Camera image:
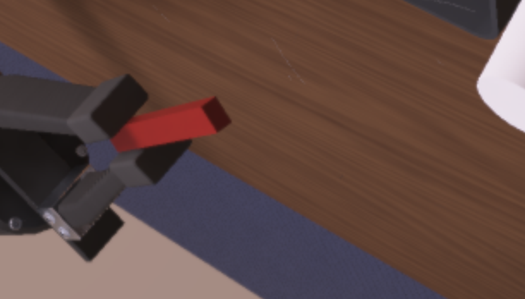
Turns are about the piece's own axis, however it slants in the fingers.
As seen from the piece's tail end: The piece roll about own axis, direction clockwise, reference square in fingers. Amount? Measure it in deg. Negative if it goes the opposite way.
-12

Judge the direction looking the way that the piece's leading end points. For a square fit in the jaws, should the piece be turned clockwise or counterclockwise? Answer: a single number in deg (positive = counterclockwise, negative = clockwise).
-12

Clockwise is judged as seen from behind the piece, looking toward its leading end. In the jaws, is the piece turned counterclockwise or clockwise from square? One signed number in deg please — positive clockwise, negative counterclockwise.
-12

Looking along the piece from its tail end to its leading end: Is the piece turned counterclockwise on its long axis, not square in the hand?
yes

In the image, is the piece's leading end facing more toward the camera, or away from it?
toward
